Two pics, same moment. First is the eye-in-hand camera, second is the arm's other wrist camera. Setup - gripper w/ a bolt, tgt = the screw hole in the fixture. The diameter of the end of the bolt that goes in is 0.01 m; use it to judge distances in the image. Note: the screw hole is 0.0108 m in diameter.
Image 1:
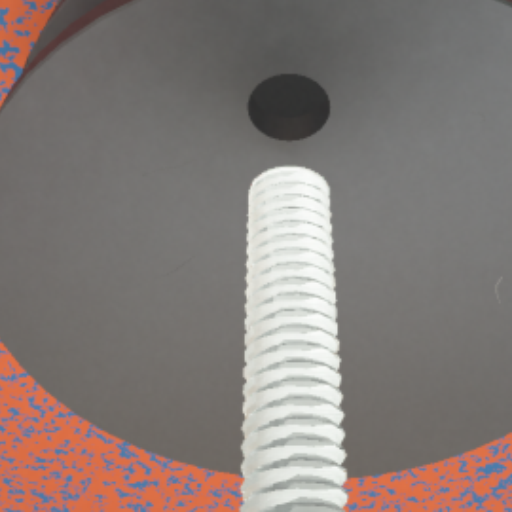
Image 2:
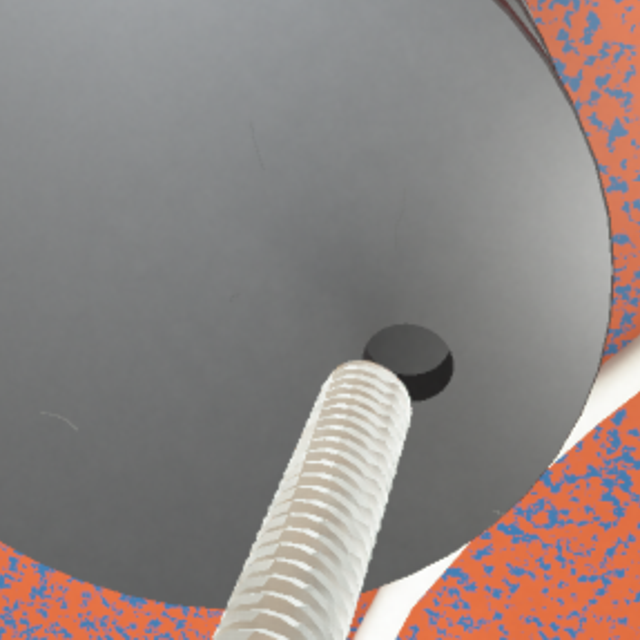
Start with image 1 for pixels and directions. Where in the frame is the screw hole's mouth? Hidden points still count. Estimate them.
(289, 108)
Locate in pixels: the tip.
(288, 189)
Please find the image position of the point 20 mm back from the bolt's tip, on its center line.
(291, 352)
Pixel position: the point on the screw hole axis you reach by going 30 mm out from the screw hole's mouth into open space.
(284, 297)
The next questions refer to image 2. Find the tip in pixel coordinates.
(367, 399)
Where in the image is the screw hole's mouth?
(407, 363)
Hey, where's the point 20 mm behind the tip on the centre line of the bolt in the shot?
(319, 531)
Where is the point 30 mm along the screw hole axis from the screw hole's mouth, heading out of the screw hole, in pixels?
(412, 581)
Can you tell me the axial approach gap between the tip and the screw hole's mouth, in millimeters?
9.5
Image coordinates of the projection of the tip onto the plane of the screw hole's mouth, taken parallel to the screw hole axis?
(369, 344)
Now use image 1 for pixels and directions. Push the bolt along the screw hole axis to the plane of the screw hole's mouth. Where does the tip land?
(290, 138)
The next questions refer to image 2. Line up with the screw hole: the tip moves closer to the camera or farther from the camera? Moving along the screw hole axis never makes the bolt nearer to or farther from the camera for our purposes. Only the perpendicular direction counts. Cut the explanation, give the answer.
Farther
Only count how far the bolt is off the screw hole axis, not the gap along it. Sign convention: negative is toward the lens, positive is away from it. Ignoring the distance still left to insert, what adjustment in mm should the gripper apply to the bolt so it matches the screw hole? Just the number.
2.3
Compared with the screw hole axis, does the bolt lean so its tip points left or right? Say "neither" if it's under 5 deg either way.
Right
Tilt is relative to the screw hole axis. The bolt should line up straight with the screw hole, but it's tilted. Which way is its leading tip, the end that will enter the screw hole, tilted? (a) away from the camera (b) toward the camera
a
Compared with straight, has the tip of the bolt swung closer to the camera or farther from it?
farther
